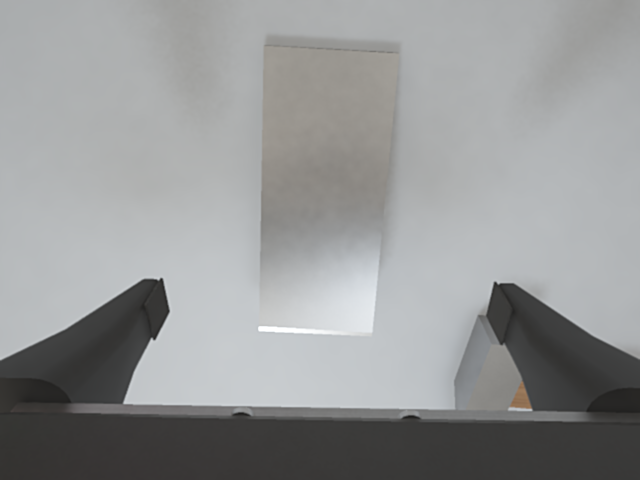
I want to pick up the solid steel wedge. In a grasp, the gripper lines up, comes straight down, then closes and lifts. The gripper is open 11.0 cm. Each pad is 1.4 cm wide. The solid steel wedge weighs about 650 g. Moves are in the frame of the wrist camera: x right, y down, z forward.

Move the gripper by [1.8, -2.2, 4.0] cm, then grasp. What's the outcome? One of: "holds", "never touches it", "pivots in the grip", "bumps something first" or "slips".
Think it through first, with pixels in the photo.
Open fingertips: [241, 232] and [496, 234]
Their height above the table: 0.5 cm
Way in: clear.
The fingers overlap it by 1.7 cm from their tips.
Width at the pads: 4.7 cm
Once gripped, the pads press on it head-on.
Weight: about 650 g
Center of mass: [321, 230], 0.3 cm horizontally from the middle of where it's gripped
The pads can hold that.
Answer: holds

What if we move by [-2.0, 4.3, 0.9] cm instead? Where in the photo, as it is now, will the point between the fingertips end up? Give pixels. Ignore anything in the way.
[272, 411]

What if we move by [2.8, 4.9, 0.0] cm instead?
[409, 442]

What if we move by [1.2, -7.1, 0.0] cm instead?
[361, 90]

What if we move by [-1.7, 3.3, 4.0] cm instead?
[286, 360]
